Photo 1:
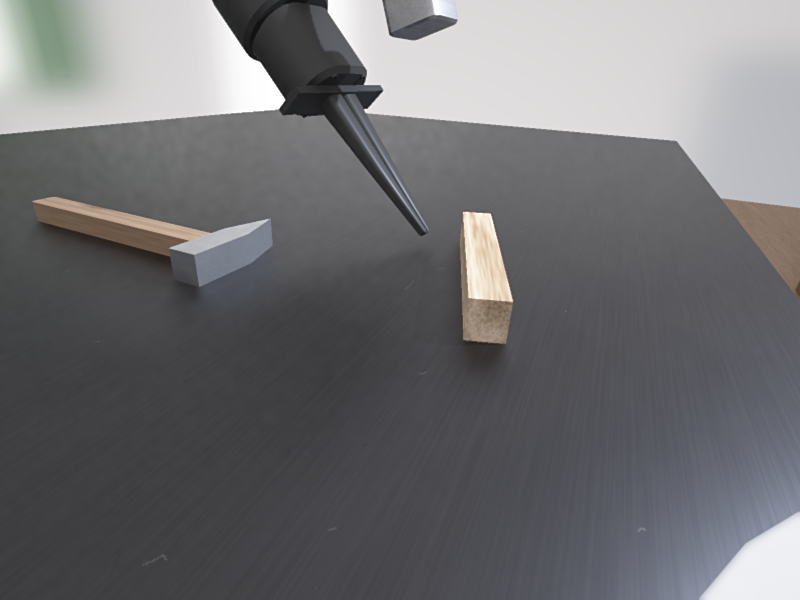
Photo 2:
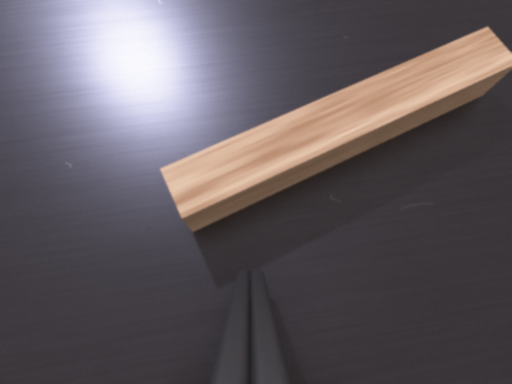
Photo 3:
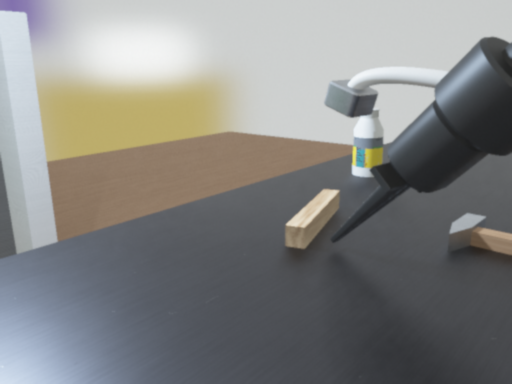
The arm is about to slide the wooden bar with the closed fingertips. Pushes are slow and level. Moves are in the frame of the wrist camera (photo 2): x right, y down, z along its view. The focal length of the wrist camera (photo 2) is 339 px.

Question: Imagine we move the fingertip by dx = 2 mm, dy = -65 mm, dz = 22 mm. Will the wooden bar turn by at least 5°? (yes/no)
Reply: yes
